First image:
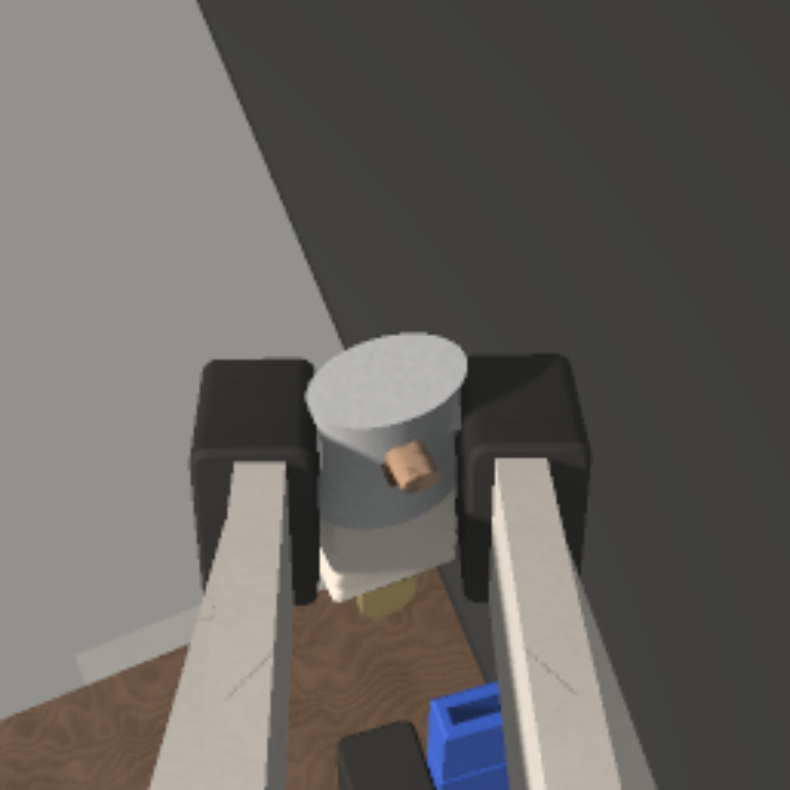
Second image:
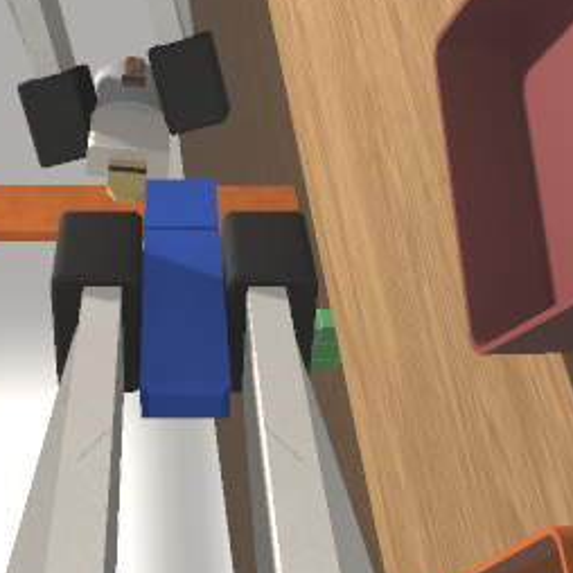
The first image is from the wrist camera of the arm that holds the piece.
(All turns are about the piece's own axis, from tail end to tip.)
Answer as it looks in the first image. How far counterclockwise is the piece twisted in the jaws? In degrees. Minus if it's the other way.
22
